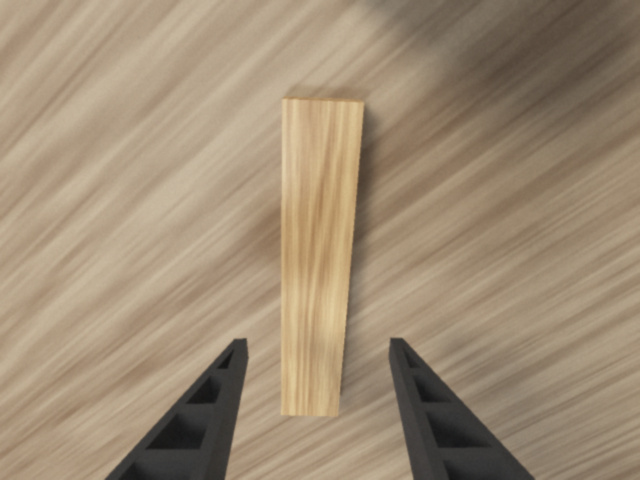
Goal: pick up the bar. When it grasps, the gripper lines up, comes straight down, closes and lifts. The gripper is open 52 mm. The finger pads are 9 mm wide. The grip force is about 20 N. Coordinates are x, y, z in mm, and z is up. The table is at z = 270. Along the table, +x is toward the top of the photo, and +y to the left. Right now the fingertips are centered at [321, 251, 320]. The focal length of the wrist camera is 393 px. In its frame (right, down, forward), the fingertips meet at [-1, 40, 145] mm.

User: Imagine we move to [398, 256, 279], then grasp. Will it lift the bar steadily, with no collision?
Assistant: Yes

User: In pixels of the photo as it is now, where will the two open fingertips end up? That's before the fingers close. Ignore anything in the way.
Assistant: [237, 115] and [373, 114]

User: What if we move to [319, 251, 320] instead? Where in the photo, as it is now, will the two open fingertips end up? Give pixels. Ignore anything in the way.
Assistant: [248, 352] and [388, 351]

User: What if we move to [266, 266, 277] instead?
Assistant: [240, 375] and [339, 375]

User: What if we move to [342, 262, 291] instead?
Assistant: [228, 260] and [353, 260]
